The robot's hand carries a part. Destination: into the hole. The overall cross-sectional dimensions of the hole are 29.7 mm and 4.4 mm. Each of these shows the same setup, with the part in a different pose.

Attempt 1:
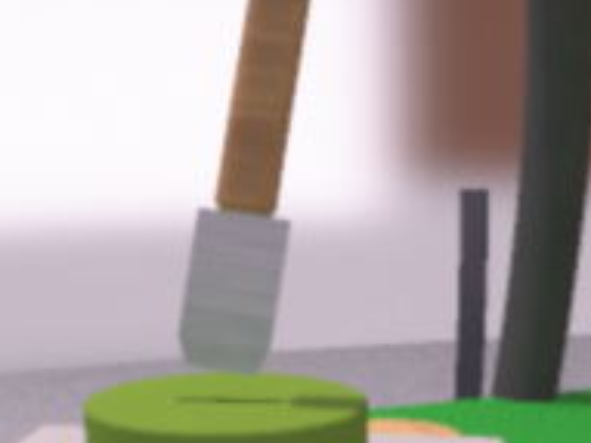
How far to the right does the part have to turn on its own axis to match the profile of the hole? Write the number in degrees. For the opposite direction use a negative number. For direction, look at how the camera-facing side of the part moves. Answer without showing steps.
4

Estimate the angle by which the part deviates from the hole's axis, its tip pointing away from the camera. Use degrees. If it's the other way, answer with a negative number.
-5

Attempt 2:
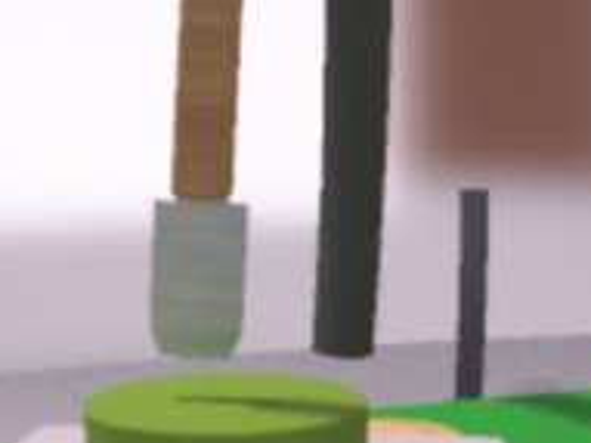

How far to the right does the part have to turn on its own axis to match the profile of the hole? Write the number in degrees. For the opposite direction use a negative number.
-2

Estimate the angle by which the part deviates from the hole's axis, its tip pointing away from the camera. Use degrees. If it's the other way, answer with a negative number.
1

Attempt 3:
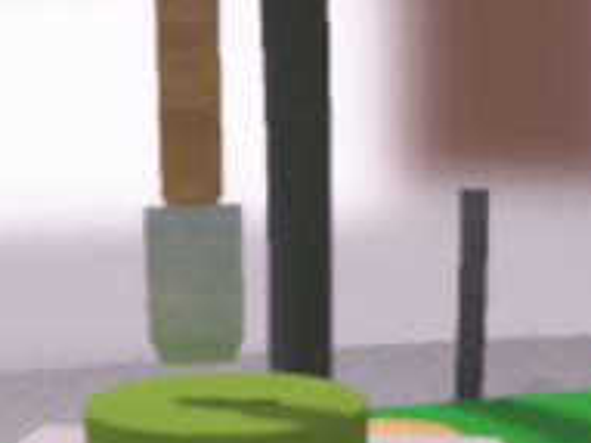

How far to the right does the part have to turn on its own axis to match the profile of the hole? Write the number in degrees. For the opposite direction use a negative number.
-7

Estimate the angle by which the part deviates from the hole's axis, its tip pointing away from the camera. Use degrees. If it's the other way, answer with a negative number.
4

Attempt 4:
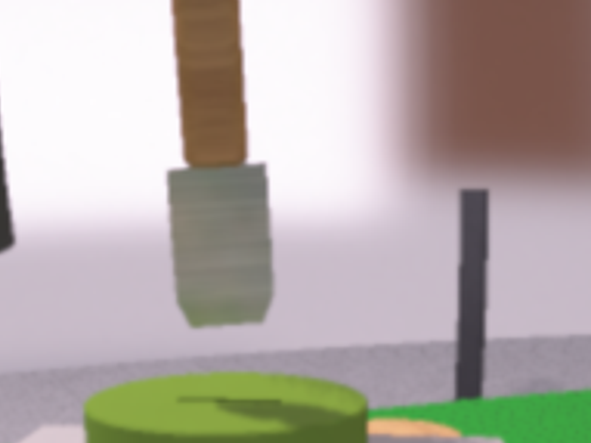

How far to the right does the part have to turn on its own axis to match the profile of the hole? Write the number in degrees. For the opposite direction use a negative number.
-11

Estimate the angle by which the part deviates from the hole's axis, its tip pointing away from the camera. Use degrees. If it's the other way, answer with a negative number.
12

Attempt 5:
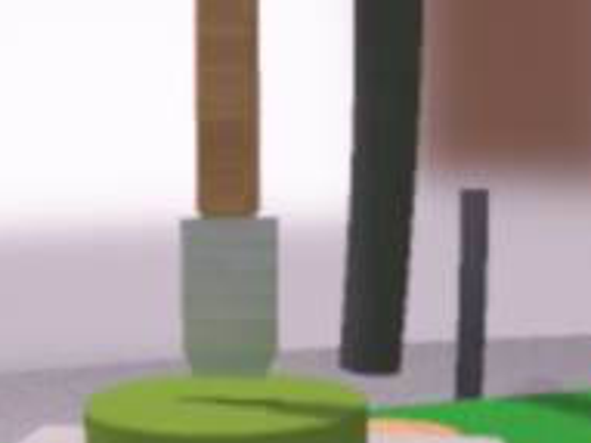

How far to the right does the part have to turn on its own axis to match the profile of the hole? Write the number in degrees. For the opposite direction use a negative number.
0

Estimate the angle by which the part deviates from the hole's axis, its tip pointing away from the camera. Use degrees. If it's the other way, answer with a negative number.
0
